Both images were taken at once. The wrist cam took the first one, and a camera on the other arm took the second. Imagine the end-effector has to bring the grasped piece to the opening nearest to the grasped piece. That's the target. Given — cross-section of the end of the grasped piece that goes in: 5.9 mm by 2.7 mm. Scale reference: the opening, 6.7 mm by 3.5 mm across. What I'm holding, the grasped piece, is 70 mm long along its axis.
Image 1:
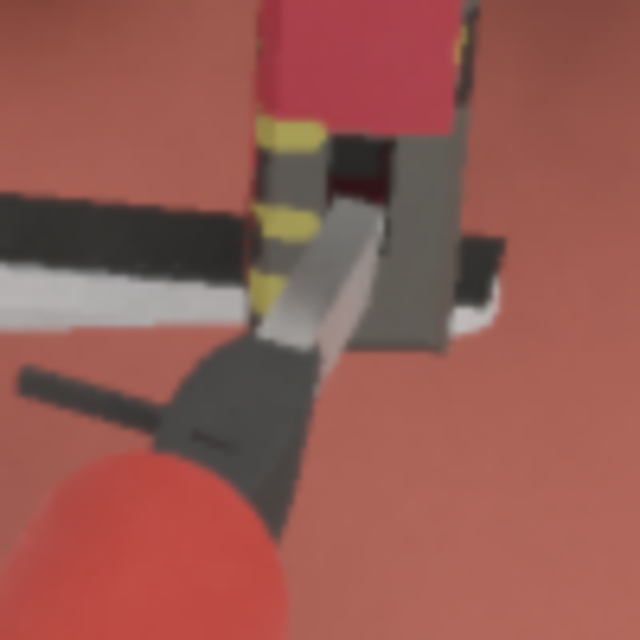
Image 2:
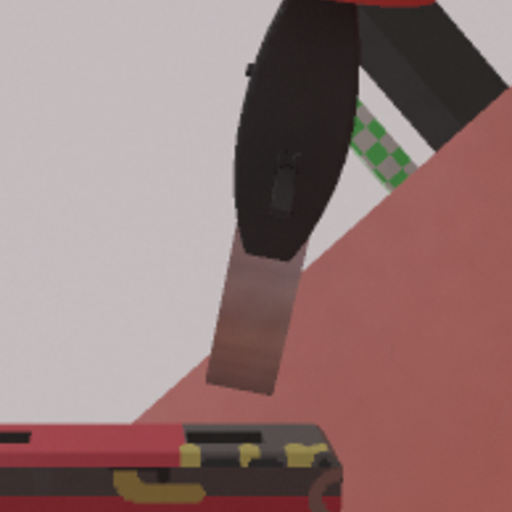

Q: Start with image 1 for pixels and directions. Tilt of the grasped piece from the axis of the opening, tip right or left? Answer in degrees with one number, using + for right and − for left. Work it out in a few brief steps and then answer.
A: Tip at (353, 248)
30 mm back along its center line: (180, 550)
If it were straight, that would be at (370, 491)
The difference has a component of 194.7 px left
At about 22.0 px/mm, that's 194.7 / 22.0 = 8.8 mm
Its tail end leans asin(8.8 / 30) = 17° that way, so its tip points right
=> 17
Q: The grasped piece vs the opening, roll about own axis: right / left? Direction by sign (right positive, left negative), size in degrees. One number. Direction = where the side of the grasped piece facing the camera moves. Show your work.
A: Across its tip, its midline runs from (329, 241) to (378, 255)
Matched to the opening, that would run from (329, 244) to (378, 252)
So it's rolled about 8° right
=> 8
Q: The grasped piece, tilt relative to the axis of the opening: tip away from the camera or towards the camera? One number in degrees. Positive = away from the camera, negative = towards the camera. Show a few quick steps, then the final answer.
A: Tip at (353, 248)
30 mm back along its center line: (180, 550)
If it were straight, that would be at (370, 491)
The difference has a component of 58.3 px away from the camera
At about 19.68 px/mm, that's 58.3 / 19.68 = 3.0 mm
Its tail end leans asin(3.0 / 30) = 6° that way, so its tip points towards the camera
=> -6
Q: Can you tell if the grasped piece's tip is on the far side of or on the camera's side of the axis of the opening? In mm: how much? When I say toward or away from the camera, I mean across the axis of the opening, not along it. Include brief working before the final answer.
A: Image 1: tip at (353, 248), opening at (358, 195)
Image 2: tip at (239, 382), opening at (225, 437)
Let g be the gap along the axis, d the offset away from image 1's camera, and s the offset to the right in image 1
s ≈ -0.5 mm
In image 1 it looks 2.8 mm out along the axis: 0.35 g + 0.94 d = 2.8
In image 2 it looks 4.8 mm out along the axis: 0.96 g + 0.06 d + 0.27 s = 4.8
Solving: g = 5.1 mm, d = 1.1 mm
=> Far side, 1.1 mm
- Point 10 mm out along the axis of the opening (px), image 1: (363, 263)
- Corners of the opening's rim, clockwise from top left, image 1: (329, 134), (396, 136), (387, 254), (322, 252)
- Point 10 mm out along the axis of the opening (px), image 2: (227, 325)
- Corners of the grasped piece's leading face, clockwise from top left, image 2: (207, 368), (274, 381), (272, 396), (204, 383)
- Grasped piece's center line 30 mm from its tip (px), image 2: (314, 37)
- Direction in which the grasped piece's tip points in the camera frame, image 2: [-0.14, 0.83, 0.54]
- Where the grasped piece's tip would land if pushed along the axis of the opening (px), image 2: (238, 438)
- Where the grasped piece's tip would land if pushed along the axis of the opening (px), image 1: (351, 214)
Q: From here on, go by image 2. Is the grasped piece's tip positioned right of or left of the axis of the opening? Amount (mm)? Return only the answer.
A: Right, 1.1 mm
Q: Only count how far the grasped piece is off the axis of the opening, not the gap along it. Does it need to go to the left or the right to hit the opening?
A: left
